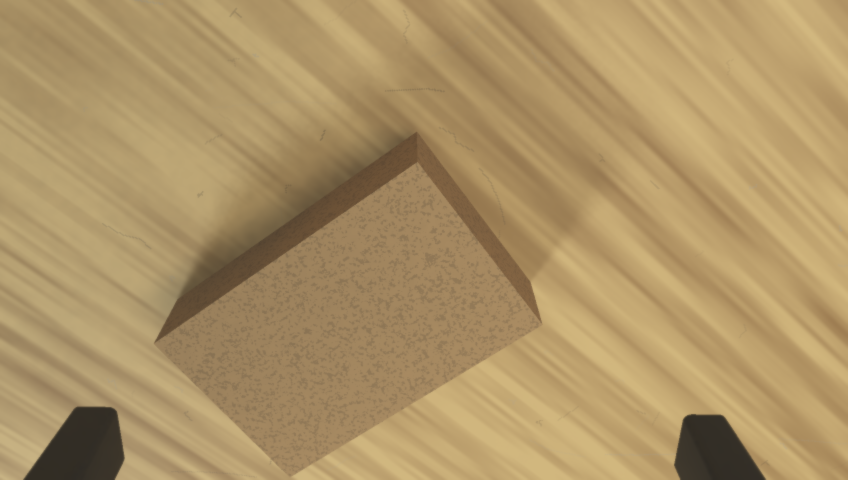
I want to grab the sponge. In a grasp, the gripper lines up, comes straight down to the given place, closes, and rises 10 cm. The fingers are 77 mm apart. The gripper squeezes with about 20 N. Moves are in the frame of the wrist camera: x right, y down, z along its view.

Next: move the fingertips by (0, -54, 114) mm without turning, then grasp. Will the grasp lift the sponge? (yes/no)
no

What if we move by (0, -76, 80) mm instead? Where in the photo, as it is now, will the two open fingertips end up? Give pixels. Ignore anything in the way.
(247, 29) and (573, 37)

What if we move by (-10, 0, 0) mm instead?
(46, 435) and (604, 442)

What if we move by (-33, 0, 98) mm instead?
(132, 344) and (432, 349)
